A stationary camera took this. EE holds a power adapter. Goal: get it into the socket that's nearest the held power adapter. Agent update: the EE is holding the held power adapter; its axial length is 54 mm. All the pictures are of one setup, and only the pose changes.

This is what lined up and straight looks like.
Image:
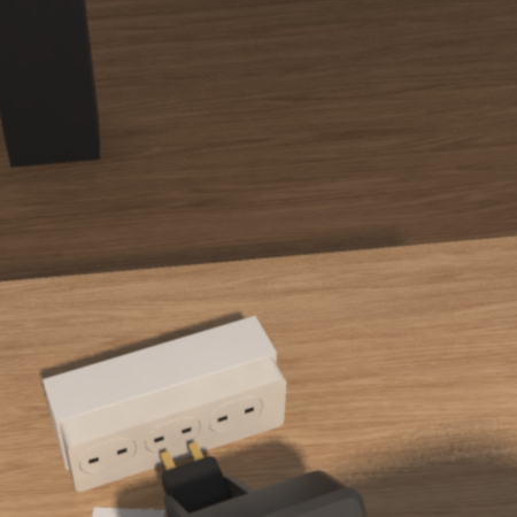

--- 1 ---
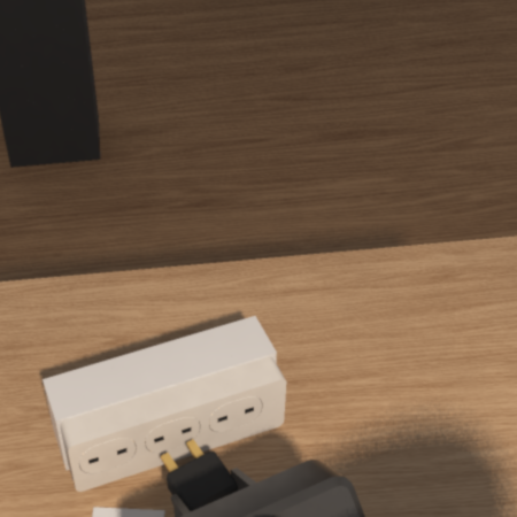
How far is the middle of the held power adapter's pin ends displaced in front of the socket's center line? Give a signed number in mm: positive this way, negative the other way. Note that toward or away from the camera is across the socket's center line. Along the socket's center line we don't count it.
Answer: -7.5
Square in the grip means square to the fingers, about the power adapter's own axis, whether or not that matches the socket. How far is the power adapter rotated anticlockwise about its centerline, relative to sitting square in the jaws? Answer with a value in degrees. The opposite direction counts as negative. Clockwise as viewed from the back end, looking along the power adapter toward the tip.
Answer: -4.8
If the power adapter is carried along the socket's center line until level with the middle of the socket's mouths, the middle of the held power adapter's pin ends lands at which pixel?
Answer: (173, 440)
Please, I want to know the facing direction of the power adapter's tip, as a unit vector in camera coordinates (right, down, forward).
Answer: [-0.47, -0.55, 0.68]

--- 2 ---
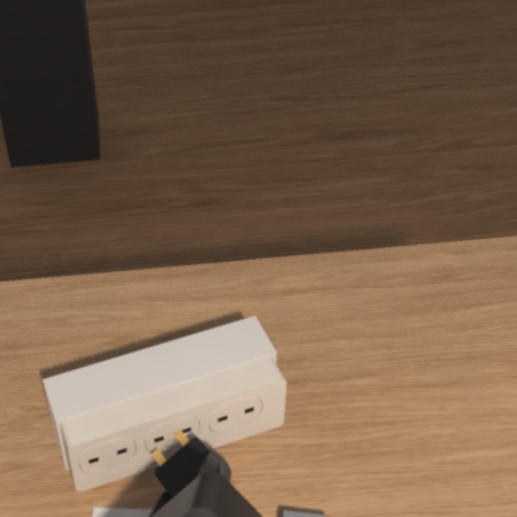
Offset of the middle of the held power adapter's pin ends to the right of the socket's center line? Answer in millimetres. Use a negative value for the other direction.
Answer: -6.6
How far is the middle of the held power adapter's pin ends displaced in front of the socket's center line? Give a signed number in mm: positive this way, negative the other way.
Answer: -0.3
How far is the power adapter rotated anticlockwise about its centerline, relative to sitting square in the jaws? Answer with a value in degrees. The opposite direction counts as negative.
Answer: -19.2
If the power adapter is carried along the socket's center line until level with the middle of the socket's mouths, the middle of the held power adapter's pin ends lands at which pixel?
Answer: (164, 438)
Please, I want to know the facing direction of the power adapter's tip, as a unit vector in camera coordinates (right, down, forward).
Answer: [-0.47, -0.43, 0.77]

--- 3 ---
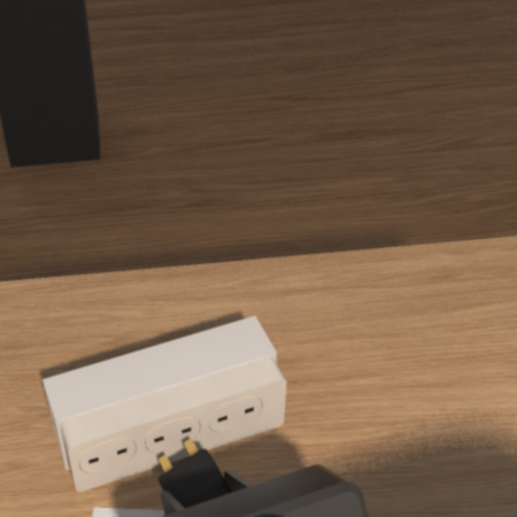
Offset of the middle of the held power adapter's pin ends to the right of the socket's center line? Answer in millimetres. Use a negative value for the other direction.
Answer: -2.5
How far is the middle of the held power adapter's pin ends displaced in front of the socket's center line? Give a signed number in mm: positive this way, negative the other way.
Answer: 0.9
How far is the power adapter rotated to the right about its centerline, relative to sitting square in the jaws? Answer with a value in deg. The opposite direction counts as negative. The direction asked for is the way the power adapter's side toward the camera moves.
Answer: -19.6
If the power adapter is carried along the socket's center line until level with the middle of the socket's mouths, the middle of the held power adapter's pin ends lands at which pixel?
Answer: (169, 435)
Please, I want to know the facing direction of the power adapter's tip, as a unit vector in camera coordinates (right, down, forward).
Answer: [-0.34, -0.47, 0.82]

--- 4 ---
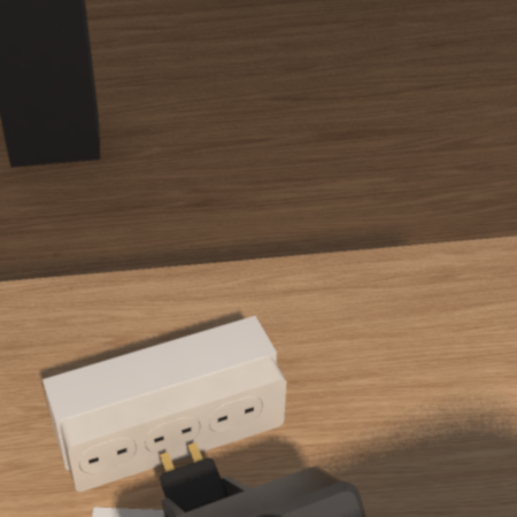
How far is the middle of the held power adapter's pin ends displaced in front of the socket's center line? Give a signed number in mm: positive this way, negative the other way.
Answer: -2.8
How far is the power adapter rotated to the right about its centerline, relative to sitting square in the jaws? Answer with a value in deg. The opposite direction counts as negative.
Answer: -3.8
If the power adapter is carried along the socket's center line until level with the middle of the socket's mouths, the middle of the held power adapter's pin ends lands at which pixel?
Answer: (172, 437)
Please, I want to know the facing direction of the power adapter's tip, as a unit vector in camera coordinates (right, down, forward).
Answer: [-0.29, -0.63, 0.72]

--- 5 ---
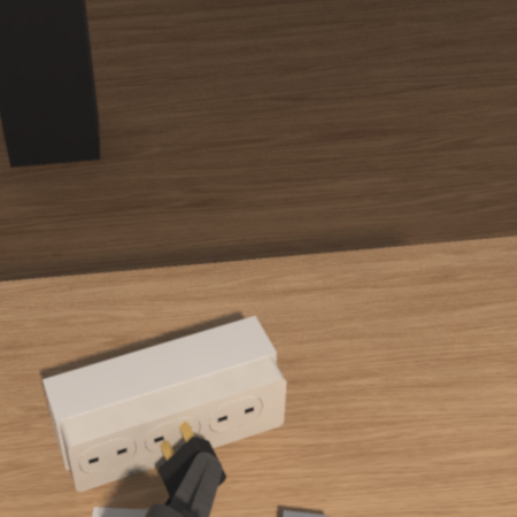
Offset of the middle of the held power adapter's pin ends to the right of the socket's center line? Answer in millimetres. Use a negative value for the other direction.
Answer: 1.1
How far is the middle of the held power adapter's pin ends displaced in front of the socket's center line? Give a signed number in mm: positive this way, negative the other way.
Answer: 1.7
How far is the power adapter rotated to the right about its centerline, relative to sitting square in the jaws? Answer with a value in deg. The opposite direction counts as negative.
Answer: 17.6
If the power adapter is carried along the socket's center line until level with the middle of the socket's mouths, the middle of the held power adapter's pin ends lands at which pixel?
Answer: (173, 433)
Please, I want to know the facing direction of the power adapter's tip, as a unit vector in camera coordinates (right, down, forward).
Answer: [-0.34, -0.61, 0.72]

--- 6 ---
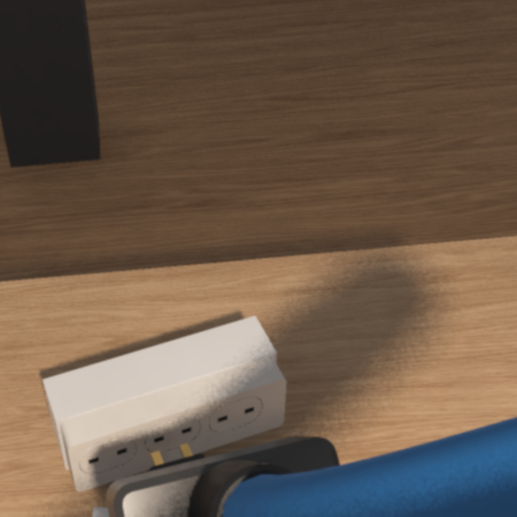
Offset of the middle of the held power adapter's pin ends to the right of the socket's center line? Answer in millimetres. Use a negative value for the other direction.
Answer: -6.5
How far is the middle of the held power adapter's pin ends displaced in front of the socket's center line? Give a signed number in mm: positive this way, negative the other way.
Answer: 4.5
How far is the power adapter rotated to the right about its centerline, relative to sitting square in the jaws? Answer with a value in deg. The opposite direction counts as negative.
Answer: -2.1
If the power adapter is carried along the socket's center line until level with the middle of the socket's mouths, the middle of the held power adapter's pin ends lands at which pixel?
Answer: (163, 435)
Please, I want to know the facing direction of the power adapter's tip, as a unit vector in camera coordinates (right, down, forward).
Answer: [-0.25, -0.46, 0.85]

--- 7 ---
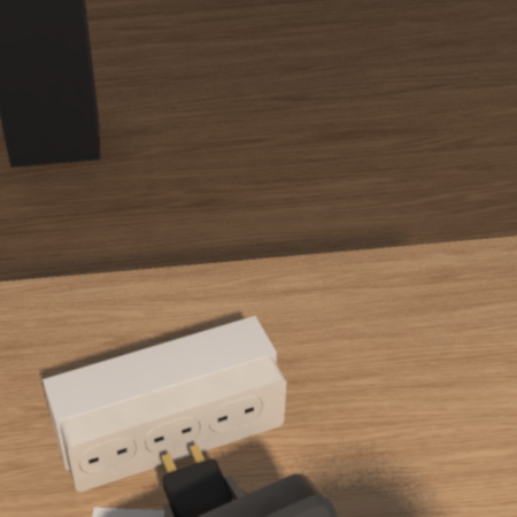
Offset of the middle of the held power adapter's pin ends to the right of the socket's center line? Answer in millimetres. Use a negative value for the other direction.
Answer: -0.1
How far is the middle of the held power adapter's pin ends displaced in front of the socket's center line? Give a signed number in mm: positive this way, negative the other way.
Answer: -0.2
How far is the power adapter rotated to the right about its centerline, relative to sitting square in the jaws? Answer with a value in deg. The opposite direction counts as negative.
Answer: 10.2
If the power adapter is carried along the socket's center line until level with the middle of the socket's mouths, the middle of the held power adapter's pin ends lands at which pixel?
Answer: (172, 435)
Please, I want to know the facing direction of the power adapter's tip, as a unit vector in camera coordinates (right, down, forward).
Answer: [-0.32, -0.61, 0.73]
